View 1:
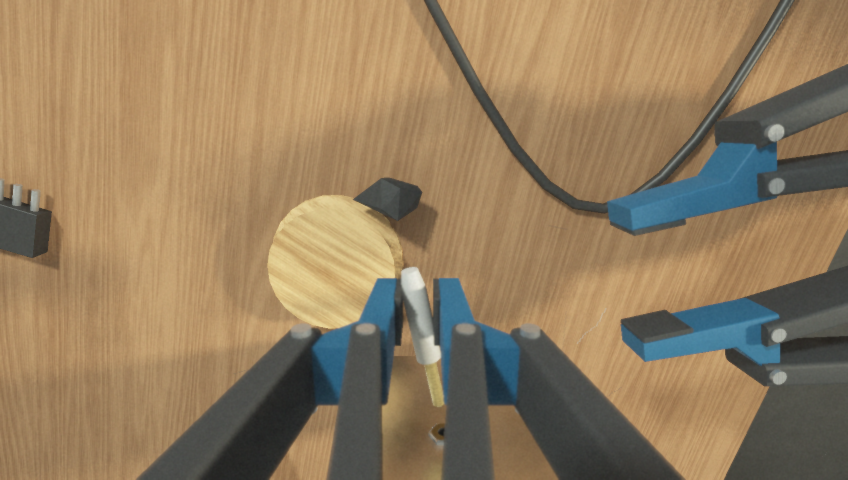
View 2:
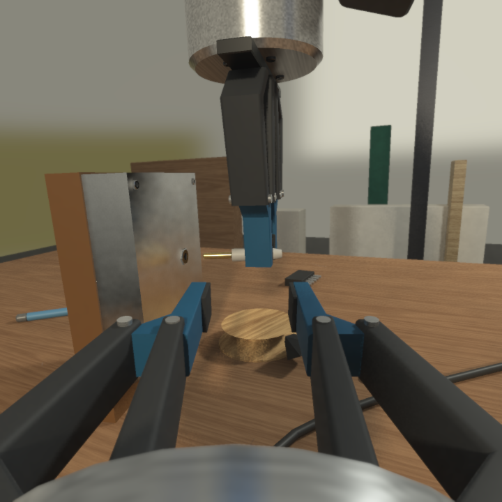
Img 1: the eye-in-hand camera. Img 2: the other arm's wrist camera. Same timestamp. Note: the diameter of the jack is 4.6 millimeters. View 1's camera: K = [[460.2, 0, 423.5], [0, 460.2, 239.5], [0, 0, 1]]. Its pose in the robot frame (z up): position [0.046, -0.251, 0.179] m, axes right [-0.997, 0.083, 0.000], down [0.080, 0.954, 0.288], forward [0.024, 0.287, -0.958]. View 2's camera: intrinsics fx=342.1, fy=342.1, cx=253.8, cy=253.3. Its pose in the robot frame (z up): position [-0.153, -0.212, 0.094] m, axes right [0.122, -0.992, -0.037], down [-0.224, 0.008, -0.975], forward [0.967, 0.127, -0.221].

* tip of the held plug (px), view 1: [439, 404]
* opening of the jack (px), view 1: [444, 431]
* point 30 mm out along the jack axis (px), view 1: [445, 354]
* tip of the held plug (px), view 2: [203, 255]
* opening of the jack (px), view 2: [185, 256]
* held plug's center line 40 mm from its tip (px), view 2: [267, 254]
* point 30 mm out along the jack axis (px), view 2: [231, 257]
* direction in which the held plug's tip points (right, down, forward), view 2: [-1.00, 0.03, 0.01]
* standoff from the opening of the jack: 11.1 mm
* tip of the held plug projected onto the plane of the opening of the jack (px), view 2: [186, 255]
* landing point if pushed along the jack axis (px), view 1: [438, 431]

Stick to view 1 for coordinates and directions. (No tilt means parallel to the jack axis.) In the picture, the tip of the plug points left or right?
right

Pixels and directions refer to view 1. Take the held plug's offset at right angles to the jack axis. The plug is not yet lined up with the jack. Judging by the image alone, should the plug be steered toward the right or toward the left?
Toward the right

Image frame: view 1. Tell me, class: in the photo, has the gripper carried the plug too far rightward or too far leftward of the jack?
It has carried it too far leftward.
